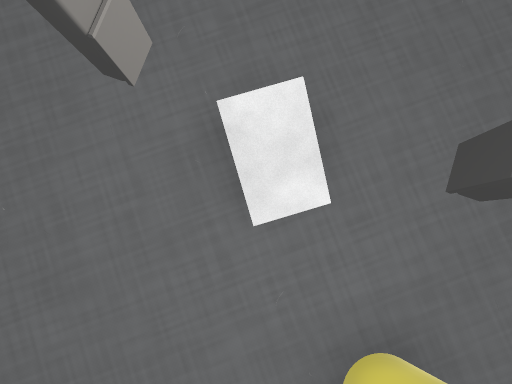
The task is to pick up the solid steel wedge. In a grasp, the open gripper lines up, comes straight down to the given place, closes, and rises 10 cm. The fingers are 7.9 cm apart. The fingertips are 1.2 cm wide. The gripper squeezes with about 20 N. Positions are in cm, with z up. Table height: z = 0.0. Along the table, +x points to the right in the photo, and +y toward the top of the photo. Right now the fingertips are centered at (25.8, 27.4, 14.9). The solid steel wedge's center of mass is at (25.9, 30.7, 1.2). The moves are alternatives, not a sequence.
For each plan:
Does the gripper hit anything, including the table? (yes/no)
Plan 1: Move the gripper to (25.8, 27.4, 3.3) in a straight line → no
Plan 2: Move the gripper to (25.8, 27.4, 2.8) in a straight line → no
